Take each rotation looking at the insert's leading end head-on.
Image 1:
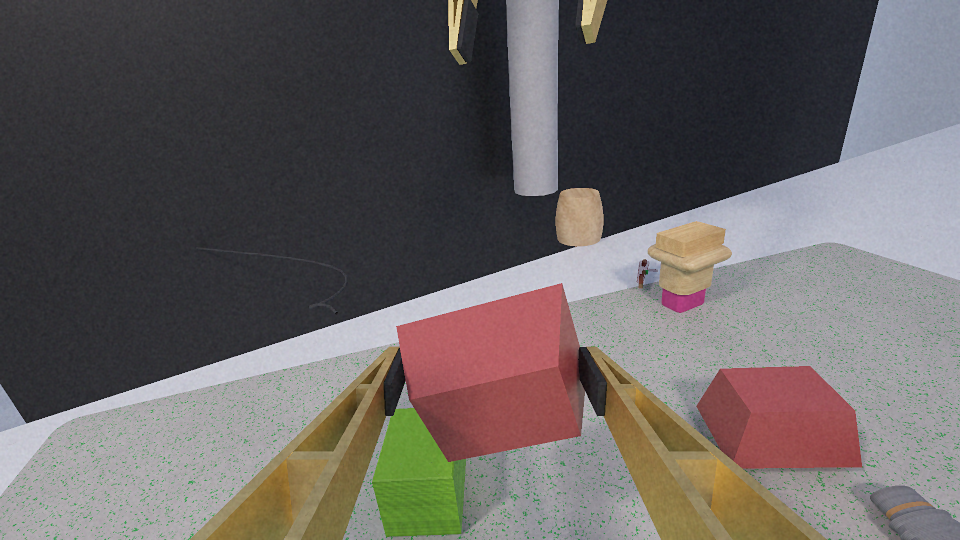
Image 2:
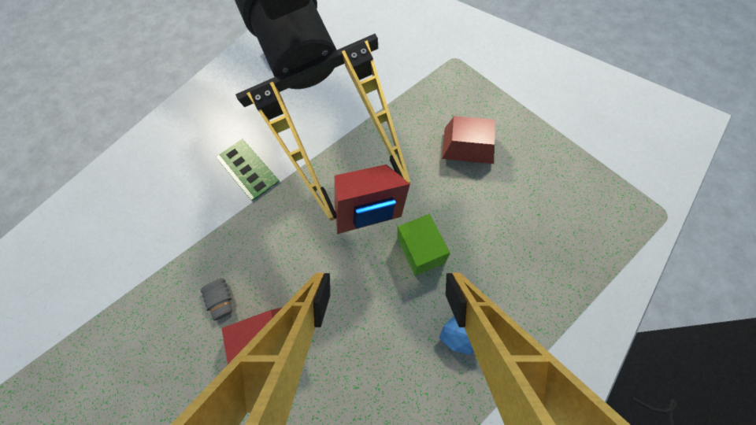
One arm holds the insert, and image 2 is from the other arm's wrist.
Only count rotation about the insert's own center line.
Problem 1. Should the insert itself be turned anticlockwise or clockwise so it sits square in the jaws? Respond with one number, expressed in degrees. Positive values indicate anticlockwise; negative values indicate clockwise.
18
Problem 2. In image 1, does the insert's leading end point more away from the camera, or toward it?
Away
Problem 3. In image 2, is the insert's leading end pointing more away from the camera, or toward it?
Toward
